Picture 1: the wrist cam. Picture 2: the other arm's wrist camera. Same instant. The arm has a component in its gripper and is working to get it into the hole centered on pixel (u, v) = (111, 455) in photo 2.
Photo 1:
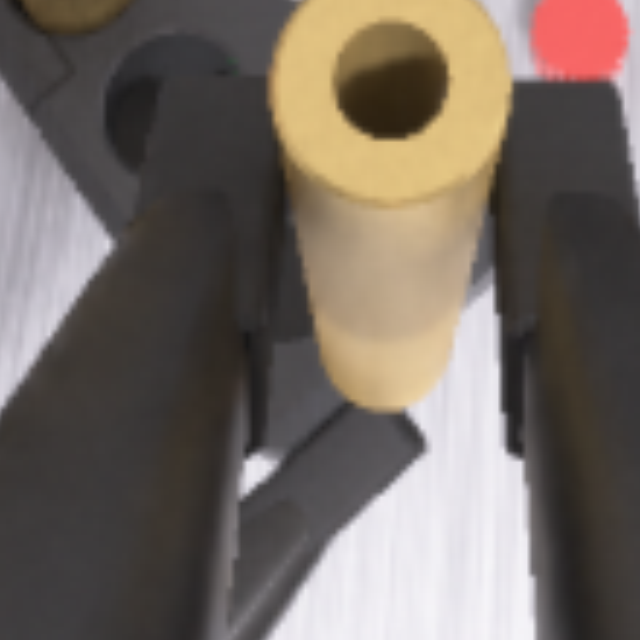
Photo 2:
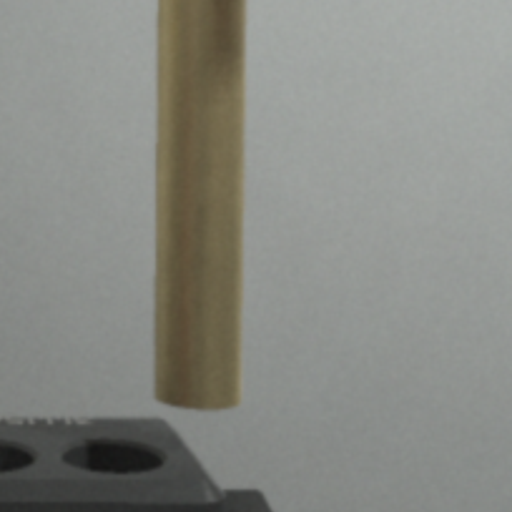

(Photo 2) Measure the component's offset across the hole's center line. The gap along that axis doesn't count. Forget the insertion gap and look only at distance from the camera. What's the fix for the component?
Move it toward the camera.

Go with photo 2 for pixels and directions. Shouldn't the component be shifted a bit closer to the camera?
Yes

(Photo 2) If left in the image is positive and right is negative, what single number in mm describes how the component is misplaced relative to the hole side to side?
-11.3 mm

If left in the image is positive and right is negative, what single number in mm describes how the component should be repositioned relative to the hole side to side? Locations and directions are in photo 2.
+11.3 mm

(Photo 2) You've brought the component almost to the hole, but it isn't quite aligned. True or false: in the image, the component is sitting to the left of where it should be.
False
